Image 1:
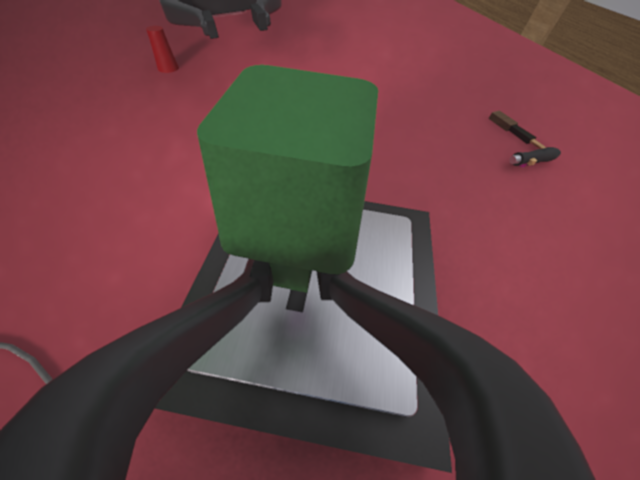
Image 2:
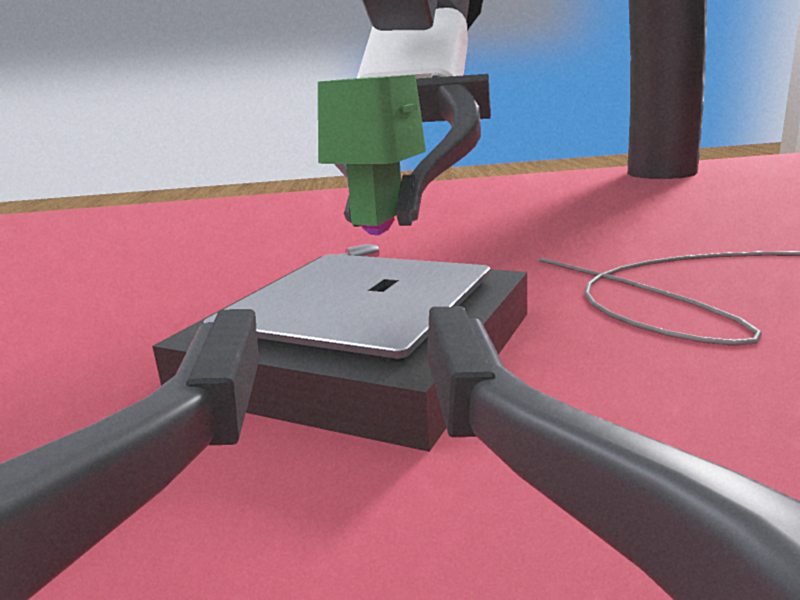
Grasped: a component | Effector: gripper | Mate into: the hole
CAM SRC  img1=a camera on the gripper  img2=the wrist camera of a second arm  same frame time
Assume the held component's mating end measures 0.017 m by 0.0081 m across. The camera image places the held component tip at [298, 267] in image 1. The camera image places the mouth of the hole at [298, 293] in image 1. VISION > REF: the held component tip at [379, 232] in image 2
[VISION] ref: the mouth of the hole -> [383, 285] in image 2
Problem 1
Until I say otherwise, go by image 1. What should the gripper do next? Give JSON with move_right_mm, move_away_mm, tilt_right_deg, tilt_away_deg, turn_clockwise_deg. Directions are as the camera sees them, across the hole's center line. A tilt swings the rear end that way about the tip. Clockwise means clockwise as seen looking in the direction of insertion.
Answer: {"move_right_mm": -0.1, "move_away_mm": 0.1, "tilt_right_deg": 0, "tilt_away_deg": 0, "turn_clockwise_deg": 0}
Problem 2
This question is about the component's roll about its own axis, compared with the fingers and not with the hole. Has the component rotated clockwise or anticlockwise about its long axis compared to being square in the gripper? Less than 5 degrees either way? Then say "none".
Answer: Clockwise
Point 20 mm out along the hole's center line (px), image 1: [298, 273]
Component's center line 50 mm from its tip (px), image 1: [298, 167]
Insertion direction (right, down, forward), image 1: [-0.07, 0.59, 0.81]
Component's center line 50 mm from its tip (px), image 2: [370, 116]
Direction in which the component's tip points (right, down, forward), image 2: [0.06, 0.94, 0.35]
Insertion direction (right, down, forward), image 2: [0.07, 0.94, 0.35]
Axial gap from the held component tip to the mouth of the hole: 25.1 mm
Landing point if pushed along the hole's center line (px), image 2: [383, 285]
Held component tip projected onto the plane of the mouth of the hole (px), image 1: [298, 294]
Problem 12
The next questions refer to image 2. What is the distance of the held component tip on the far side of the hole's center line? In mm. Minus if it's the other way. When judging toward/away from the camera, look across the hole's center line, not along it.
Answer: 0.1
